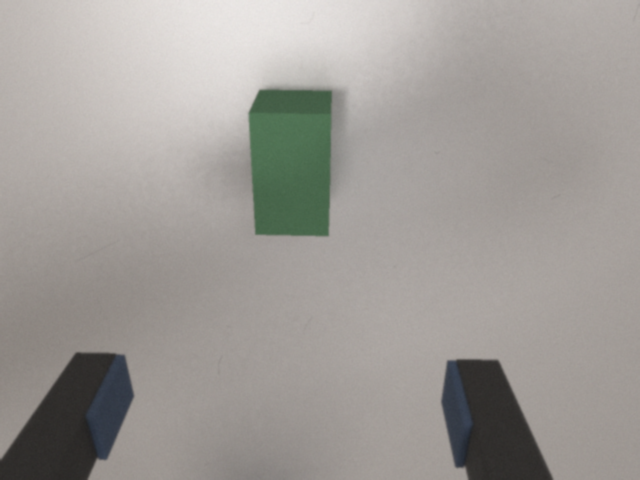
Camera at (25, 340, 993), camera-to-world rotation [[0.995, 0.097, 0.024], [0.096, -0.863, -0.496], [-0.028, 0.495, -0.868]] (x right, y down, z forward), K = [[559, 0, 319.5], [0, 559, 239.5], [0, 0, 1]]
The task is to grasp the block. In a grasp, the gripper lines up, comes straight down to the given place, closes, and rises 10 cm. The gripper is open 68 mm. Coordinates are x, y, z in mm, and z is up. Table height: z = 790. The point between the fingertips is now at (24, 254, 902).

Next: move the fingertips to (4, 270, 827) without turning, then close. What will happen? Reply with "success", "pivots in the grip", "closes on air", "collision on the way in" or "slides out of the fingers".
closes on air

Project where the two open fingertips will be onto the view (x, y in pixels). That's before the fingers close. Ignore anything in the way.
(140, 165) and (352, 167)

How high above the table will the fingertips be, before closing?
37 mm

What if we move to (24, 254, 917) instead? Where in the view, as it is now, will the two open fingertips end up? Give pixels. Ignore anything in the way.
(106, 428) and (456, 435)

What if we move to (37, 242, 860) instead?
(223, 306) and (455, 309)

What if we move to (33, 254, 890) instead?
(186, 341) and (474, 345)

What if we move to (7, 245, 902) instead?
(58, 394) and (360, 400)
